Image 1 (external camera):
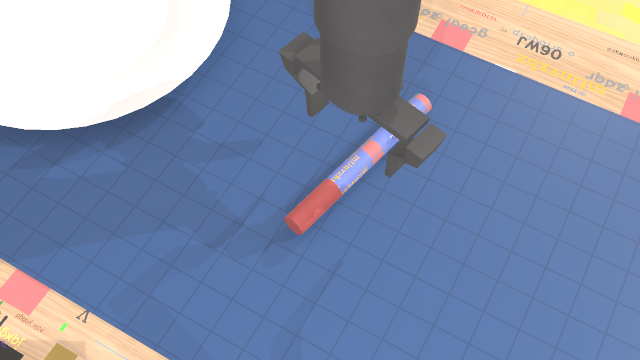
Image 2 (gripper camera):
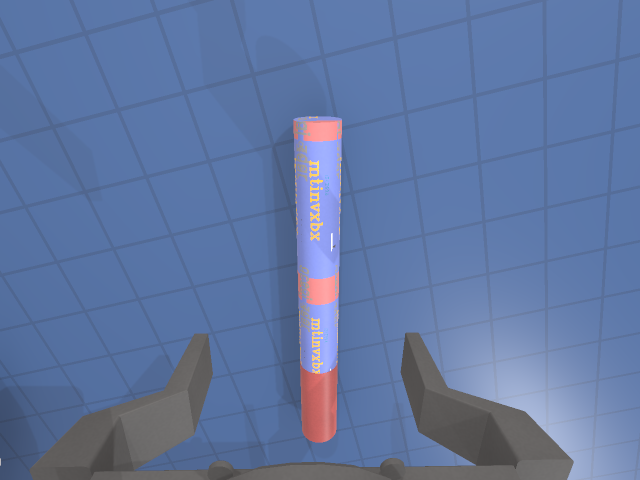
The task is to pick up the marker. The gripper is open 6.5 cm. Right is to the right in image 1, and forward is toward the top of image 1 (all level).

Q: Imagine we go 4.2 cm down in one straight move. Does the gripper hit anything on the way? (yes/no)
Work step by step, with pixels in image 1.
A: Path of the gripper's tip: (355, 137) to (353, 170)
Height above the table: 3.6 cm to -0.6 cm
After 3.6 cm, a finger hits the table at (400, 189).
Answer: yes
